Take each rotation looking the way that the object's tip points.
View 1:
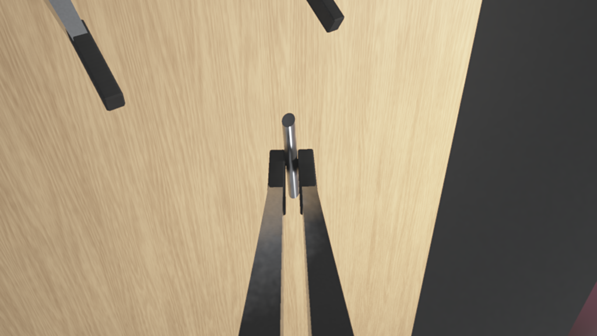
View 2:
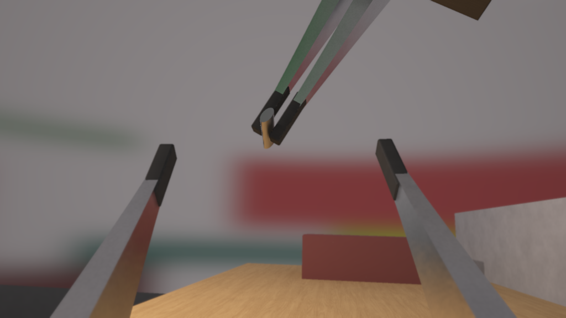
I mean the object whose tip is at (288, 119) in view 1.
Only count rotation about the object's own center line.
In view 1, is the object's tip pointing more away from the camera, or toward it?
toward
